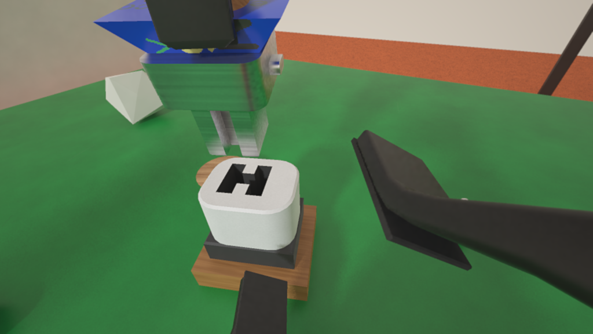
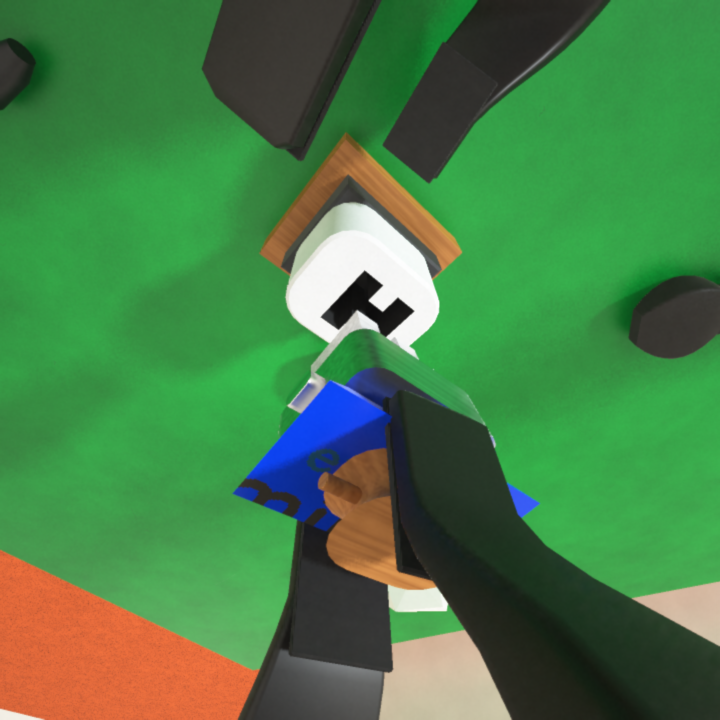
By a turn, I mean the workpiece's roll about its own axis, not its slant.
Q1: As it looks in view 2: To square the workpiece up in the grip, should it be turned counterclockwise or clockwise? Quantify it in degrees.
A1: 10° counterclockwise

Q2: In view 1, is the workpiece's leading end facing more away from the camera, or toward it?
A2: away

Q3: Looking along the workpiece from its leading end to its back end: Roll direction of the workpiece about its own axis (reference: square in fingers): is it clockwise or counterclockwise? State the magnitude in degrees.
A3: 10° counterclockwise

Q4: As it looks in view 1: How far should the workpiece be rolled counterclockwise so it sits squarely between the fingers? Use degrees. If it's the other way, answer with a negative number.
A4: 10

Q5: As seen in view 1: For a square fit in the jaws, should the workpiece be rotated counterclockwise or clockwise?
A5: counterclockwise
